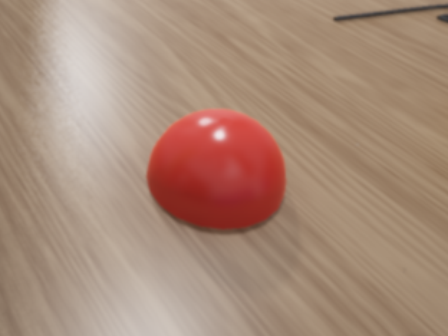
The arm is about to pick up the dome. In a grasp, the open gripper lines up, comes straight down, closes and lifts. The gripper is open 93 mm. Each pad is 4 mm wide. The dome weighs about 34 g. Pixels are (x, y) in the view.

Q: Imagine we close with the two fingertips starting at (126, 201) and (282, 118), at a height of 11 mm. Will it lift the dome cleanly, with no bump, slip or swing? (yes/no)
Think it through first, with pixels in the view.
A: Way in: clear.
The fingers overlap it by 19 mm from their tips.
Width at the pads: 55 mm
Once gripped, the pads press on it about 20° from head-on.
Weight: about 34 g
Center of mass: (218, 158), 4 mm horizontally from the middle of where it's gripped
The pads can hold that.
Answer: yes
